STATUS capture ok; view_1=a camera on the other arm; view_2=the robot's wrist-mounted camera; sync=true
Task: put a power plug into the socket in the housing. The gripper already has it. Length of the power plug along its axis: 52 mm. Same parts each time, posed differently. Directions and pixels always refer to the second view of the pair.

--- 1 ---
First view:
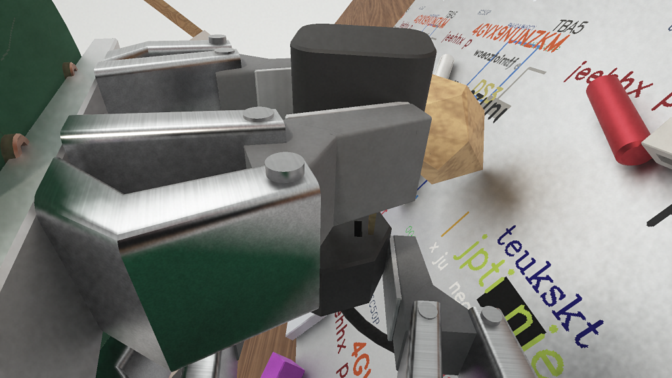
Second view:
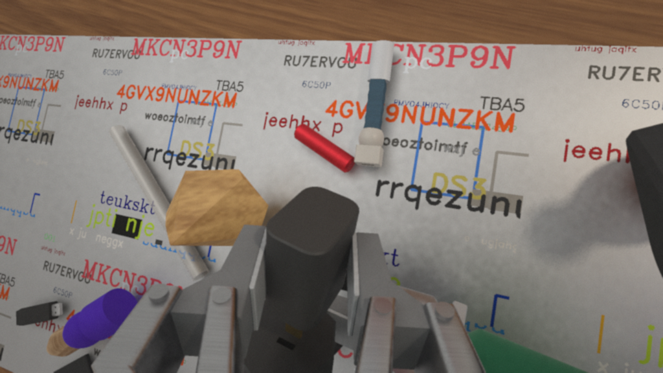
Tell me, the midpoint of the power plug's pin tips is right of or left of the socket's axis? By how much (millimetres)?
2.8 mm right

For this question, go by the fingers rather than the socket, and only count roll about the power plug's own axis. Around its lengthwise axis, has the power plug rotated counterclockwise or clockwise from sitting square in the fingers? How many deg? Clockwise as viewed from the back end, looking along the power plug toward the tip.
26° clockwise

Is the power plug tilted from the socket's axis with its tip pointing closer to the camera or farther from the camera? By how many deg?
2° farther

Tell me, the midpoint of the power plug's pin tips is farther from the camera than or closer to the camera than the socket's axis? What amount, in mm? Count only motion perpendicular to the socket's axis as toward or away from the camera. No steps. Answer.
2.5 mm farther

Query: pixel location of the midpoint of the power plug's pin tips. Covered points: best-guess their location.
(302,320)

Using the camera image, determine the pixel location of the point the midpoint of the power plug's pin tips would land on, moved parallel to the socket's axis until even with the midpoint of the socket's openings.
(302,323)

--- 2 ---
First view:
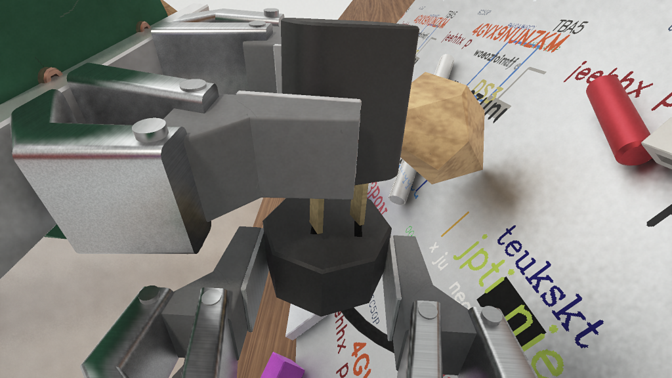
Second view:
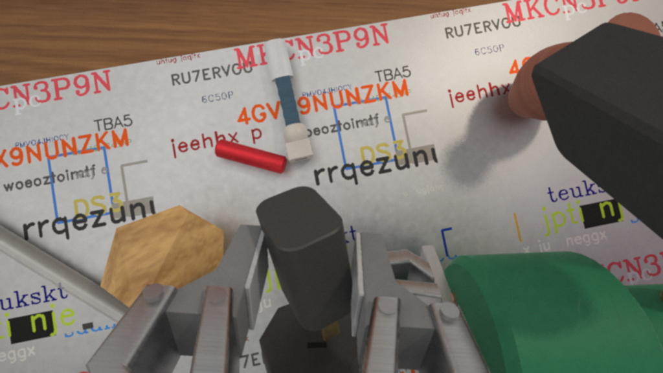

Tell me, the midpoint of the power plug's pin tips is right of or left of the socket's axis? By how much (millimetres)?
2.8 mm right

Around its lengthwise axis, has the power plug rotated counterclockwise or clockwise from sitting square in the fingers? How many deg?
29° counterclockwise

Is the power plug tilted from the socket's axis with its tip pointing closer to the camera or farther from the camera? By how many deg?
1° closer

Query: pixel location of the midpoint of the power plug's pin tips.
(324,323)

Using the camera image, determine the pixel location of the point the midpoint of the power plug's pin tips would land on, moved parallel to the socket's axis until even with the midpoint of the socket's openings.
(324,329)

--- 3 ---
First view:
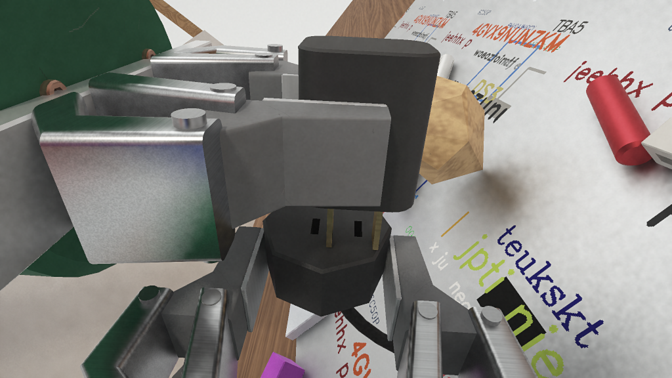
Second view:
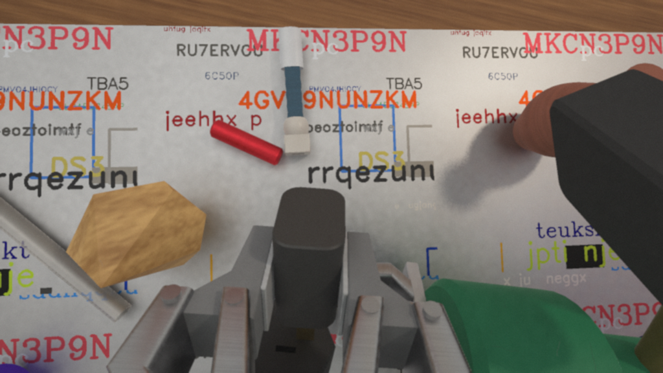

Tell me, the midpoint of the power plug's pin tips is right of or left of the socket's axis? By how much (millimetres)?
6.3 mm right

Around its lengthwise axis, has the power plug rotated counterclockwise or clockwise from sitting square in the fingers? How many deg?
0°

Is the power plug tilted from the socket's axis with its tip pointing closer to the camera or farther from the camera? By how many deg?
0°

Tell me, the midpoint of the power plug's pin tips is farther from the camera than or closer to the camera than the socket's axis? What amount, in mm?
4.7 mm farther

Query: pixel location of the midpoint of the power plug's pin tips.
(306,322)

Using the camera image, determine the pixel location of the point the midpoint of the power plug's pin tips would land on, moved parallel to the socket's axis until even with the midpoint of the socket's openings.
(306,323)

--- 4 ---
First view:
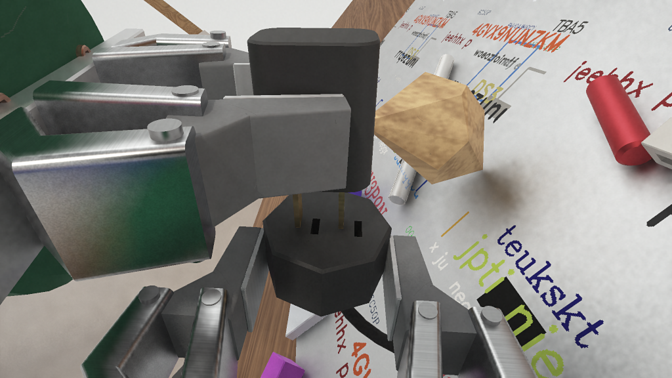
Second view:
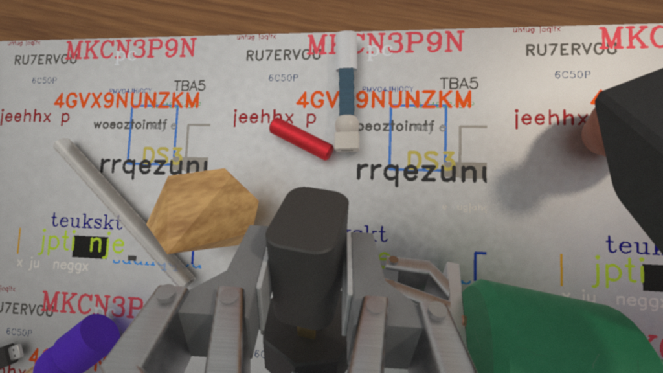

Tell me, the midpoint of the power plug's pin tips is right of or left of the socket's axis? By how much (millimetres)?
2.3 mm left

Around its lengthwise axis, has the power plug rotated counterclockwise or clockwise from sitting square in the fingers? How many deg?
12° clockwise

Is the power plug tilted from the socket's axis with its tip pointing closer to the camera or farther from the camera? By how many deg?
2° farther

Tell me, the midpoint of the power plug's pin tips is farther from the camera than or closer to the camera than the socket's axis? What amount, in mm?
4.7 mm closer

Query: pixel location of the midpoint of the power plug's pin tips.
(311,321)

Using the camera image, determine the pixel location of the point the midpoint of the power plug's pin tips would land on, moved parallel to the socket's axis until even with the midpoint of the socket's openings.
(311,321)

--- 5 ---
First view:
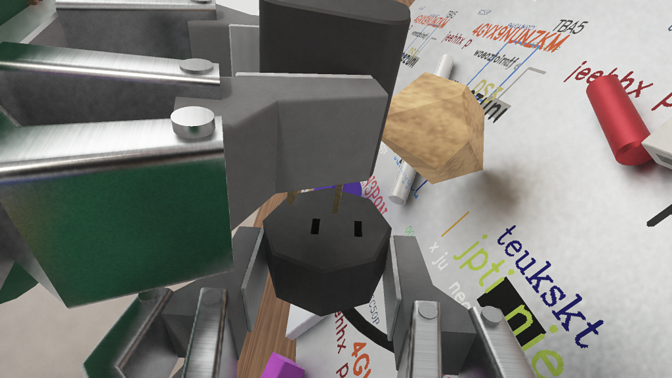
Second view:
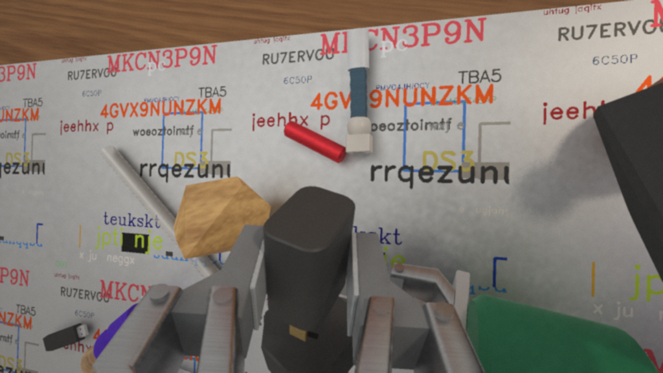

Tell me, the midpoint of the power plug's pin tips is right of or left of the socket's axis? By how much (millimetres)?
3.5 mm left

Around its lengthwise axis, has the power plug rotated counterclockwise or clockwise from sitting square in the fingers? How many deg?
24° clockwise

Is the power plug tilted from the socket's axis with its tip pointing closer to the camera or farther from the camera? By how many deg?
3° closer

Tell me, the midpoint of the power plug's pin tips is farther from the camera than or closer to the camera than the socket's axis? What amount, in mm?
5.8 mm closer

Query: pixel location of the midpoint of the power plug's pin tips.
(307,322)

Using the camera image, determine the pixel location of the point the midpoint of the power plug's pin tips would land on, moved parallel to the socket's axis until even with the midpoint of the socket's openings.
(308,334)
